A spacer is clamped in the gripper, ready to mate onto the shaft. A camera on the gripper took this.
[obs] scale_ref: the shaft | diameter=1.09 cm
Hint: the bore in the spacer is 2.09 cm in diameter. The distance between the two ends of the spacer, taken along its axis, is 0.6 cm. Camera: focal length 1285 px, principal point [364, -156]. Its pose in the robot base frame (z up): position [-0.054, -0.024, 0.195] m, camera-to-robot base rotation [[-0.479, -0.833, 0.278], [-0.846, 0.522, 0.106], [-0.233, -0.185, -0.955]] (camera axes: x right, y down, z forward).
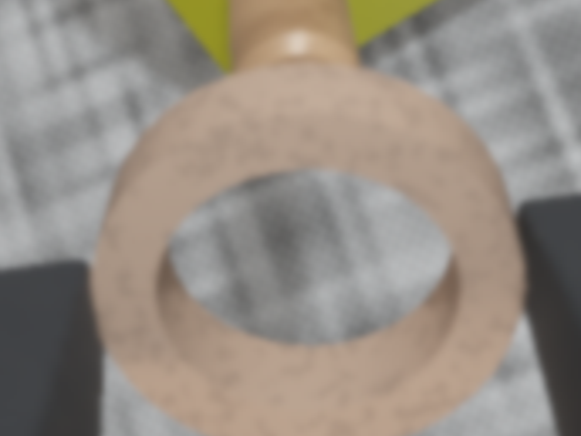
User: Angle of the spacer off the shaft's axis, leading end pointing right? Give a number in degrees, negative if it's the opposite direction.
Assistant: +5
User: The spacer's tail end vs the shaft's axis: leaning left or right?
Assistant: left
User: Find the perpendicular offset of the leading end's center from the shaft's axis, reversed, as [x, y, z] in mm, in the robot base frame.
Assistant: [1.9, -1.6, 1.5]
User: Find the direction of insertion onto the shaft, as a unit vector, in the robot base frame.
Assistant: [0.62, 0.00, -0.79]
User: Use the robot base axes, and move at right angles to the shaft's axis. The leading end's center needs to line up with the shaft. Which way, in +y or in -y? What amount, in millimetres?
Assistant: -y, 1.6 mm
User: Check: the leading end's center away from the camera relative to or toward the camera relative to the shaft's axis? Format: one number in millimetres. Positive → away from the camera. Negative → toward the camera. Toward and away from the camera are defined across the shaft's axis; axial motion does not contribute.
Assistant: +2.9
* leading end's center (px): [310, 235]
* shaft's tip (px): [299, 98]
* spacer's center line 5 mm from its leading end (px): [309, 282]
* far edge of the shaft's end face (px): [304, 142]
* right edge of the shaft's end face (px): [350, 92]
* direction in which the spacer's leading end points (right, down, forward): [-0.02, -0.38, 0.92]
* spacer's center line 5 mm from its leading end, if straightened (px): [315, 281]
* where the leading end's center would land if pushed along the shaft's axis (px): [298, 129]
